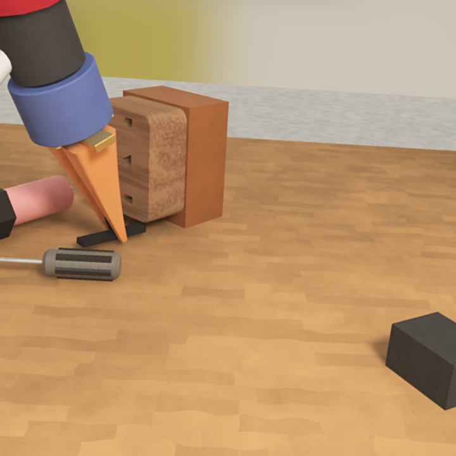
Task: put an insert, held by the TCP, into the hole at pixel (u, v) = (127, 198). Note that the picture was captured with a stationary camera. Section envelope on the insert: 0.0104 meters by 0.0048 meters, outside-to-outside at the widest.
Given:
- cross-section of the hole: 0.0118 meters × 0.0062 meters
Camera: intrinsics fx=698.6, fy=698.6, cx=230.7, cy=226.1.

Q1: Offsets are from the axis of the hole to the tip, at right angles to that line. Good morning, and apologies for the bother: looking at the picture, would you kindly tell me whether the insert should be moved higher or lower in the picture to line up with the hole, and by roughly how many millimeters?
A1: Higher, by 26.2 mm
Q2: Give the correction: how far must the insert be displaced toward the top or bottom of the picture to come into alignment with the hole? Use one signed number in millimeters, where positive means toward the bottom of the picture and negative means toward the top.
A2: -26.2 mm
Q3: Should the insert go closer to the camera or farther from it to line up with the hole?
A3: Farther
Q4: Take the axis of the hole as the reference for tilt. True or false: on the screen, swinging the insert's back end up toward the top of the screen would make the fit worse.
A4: True
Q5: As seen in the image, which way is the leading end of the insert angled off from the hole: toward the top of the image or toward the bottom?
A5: bottom
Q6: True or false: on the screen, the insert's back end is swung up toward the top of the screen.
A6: True
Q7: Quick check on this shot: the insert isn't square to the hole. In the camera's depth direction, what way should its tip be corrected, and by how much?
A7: Away from the camera, 5°
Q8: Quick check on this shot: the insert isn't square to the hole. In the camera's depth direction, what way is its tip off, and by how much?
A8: Toward the camera, 5°
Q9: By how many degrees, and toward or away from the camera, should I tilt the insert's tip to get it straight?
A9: 5 degrees, away from the camera.
